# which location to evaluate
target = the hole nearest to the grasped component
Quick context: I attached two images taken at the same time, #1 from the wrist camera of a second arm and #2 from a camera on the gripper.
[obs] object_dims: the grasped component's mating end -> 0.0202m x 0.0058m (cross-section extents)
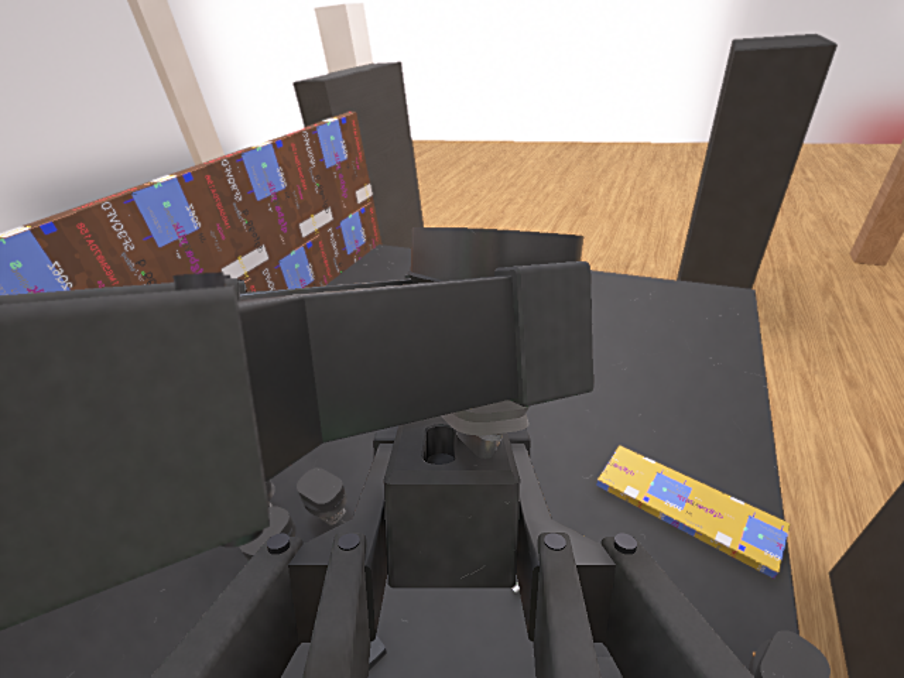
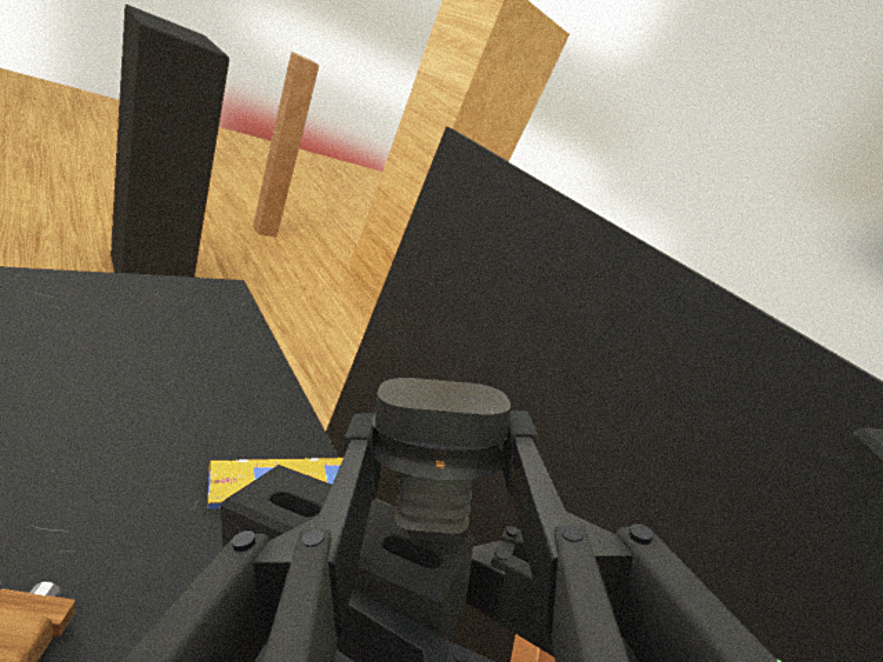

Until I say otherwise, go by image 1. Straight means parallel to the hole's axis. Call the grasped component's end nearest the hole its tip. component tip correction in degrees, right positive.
3

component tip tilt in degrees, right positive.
-3

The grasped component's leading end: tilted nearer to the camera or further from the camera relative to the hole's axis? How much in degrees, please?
nearer, 1 degree

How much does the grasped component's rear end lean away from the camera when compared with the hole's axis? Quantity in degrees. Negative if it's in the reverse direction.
1

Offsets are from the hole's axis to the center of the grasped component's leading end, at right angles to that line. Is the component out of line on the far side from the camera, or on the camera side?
On the camera side, 2 mm.

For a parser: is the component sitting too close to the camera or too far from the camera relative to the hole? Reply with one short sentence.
It is too close to the camera.

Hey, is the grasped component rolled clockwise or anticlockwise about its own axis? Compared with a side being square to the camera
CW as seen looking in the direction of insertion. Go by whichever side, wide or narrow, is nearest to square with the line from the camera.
anticlockwise

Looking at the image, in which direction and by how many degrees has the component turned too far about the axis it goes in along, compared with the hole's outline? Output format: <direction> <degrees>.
counterclockwise 24

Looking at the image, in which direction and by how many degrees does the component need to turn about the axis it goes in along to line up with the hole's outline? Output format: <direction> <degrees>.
clockwise 24

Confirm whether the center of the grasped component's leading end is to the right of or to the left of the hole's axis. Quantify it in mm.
right, 9 mm

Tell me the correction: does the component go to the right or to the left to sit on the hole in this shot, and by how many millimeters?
To the left, 9 millimeters
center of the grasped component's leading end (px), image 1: (474, 445)
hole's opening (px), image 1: (439, 442)
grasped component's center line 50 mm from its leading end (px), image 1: (489, 249)
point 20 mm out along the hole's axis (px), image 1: (439, 369)
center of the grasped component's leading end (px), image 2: (429, 536)
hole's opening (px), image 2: (412, 550)
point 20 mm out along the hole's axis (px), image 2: (416, 500)
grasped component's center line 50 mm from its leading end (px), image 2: (442, 405)
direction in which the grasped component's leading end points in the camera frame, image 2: [-0.10, 0.98, 0.19]
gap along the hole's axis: 0 mm
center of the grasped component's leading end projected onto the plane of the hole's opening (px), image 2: (429, 536)
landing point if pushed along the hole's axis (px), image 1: (474, 446)

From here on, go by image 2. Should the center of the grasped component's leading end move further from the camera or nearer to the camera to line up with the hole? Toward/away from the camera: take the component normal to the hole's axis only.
nearer

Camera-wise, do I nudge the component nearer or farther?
nearer
